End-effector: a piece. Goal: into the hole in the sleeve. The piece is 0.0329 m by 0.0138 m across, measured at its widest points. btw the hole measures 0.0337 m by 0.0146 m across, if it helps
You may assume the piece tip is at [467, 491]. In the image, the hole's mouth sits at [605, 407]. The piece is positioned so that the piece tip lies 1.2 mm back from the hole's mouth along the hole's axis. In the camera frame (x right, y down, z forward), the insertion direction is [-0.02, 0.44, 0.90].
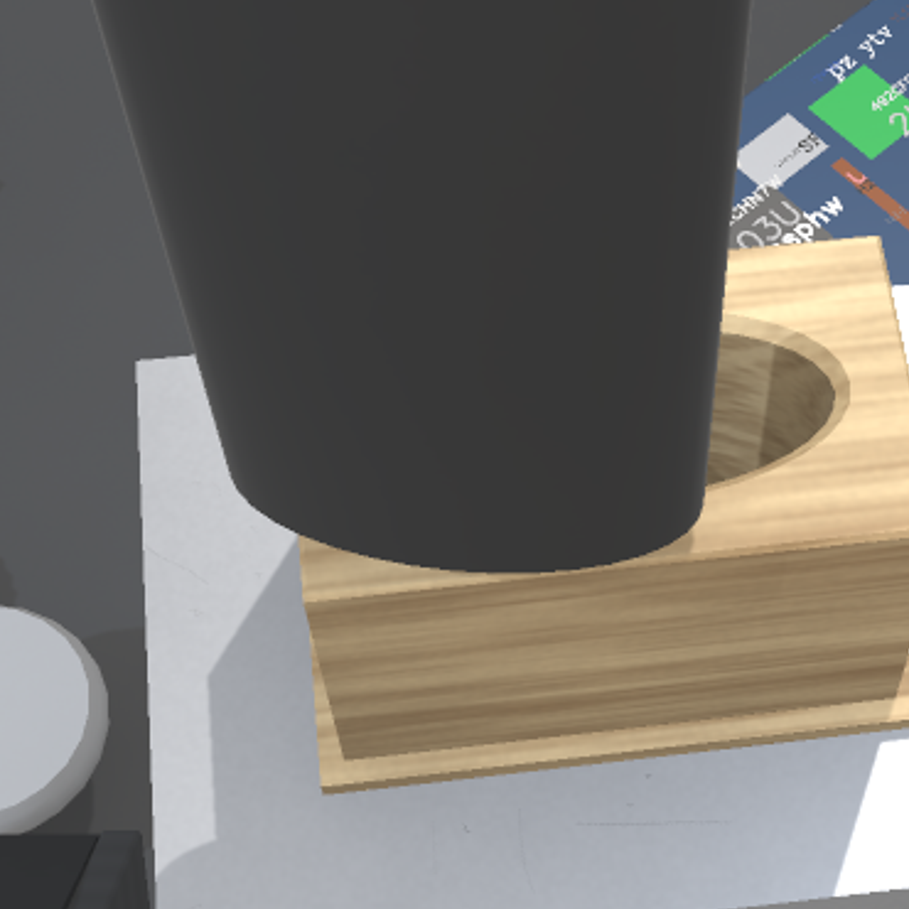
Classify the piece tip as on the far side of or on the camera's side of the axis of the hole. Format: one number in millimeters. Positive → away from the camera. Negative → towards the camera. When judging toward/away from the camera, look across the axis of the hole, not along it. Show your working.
Bottom at [467, 491], hole at [605, 407]
Gap along the axis ≈ 1.2 mm
Pushed straight in, it lands at [468, 500]
Its miss has a component of 88.1 px towards the camera
Scale that way ≈ 12.14 px/mm
Offset = 88.1 / 12.14 = 7.3 mm
Final answer: -7.3
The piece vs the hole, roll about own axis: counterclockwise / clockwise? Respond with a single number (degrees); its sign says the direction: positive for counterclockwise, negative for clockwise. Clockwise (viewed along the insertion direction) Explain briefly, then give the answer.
Across its bottom, its midline runs from [255, 472] to [679, 511]
Matched to the hole, that would run from [252, 513] to [678, 469]
So it's rolled about 13° clockwise
Final answer: -13
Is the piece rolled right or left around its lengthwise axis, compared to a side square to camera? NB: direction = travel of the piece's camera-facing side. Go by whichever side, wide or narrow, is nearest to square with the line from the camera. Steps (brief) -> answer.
Across its bottom, its midline runs from [255, 472] to [679, 511]
Square to the camera, that would run from [252, 511] to [678, 471]
So it's rolled about 12° left
Final answer: left
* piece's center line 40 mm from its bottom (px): [429, 110]
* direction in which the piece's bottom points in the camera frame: [-0.02, 0.44, 0.90]
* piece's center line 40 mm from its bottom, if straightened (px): [429, 110]
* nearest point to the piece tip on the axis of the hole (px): [605, 397]
